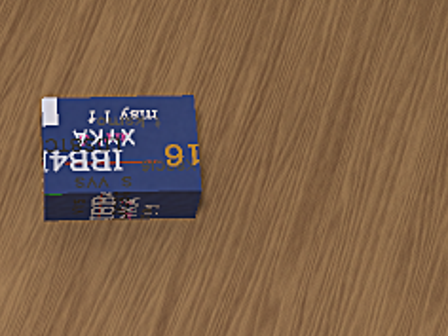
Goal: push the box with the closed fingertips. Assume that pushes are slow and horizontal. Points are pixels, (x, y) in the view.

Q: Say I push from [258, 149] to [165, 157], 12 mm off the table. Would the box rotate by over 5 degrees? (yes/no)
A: no
